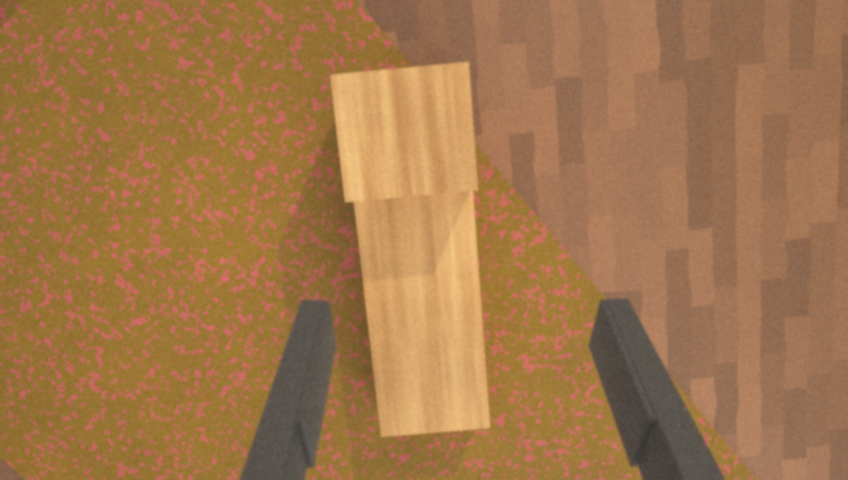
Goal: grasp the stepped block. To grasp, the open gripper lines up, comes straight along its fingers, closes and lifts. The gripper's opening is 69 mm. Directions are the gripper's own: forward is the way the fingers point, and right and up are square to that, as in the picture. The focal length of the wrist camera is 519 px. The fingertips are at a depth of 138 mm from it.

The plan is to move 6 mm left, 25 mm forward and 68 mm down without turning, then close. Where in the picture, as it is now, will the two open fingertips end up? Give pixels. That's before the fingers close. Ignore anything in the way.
(345, 405) and (525, 405)

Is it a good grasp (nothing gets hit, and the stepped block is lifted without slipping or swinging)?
Yes

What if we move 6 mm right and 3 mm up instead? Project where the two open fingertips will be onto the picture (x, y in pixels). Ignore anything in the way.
(355, 315) and (618, 314)

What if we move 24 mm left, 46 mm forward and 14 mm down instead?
(287, 260) and (483, 259)

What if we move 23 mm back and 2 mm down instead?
(320, 403) and (618, 402)

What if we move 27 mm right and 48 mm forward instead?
(432, 222) and (634, 221)

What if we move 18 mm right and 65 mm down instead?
(407, 462) and (611, 461)

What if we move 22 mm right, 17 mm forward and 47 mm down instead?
(417, 386) and (617, 385)
